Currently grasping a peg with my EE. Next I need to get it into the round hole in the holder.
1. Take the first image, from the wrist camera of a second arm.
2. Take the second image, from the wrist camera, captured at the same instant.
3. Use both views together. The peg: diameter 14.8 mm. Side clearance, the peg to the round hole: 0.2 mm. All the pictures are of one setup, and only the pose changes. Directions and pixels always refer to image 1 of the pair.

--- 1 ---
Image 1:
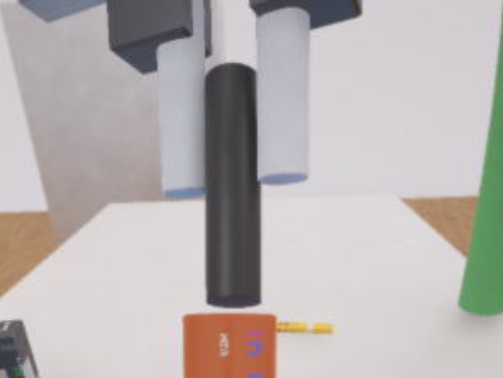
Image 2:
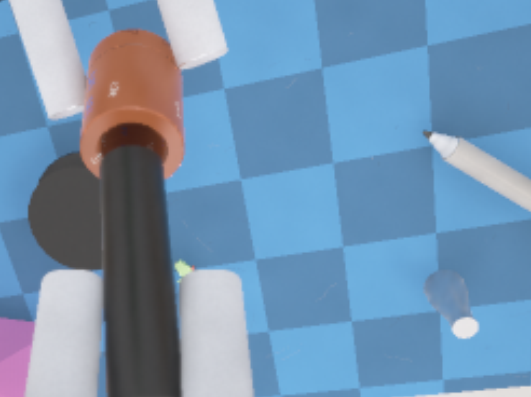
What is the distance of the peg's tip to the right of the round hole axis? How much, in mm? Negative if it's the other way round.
1.0

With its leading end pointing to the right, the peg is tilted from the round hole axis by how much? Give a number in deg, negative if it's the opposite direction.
0.0

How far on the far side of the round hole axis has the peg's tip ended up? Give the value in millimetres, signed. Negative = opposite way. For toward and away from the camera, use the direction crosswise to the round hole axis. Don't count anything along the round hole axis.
1.7

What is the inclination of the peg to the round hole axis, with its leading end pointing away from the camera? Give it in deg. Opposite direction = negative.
-8.7

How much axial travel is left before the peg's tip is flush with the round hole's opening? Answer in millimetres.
3.3 mm

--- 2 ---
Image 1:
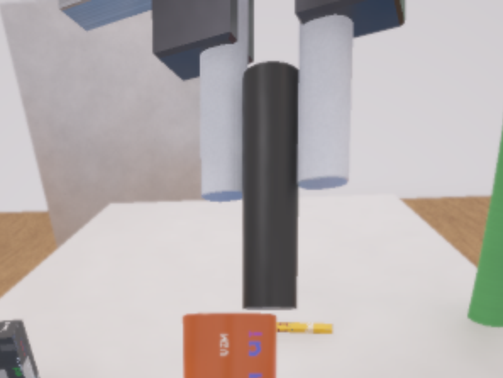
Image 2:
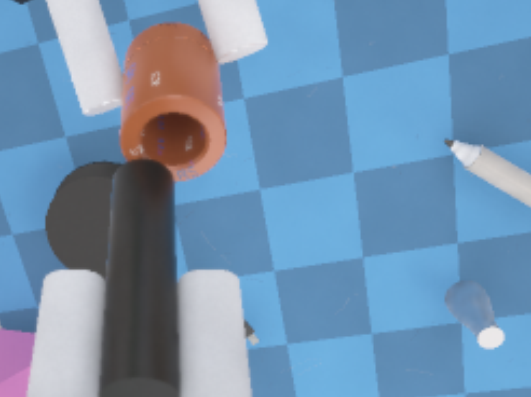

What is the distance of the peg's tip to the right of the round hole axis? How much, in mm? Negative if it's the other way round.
10.6

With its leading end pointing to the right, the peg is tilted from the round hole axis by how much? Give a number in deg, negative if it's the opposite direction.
0.0

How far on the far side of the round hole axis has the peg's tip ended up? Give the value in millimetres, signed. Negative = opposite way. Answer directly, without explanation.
6.8

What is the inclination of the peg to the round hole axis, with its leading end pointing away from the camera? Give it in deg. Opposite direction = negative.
0.0

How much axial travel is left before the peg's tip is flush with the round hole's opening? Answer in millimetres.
2.0 mm

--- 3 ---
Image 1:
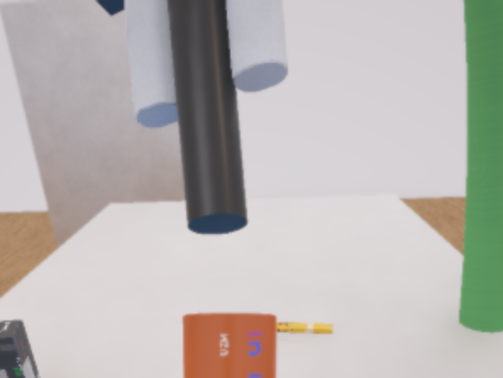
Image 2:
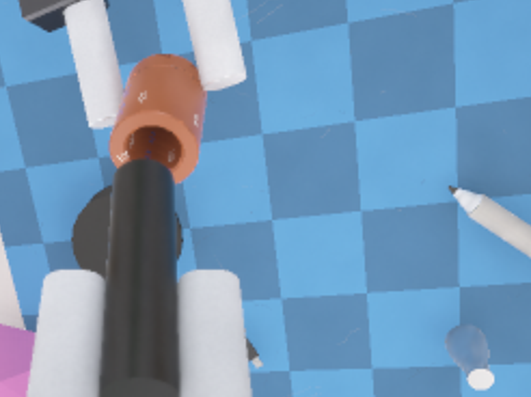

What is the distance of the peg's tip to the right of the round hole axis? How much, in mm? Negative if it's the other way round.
-2.9

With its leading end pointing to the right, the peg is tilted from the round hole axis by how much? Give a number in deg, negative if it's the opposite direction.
4.8

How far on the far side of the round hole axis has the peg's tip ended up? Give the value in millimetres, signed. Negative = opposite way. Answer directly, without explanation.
-5.1

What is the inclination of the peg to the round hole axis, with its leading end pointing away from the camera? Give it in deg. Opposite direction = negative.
-6.5

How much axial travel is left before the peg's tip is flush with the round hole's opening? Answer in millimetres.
21.2 mm
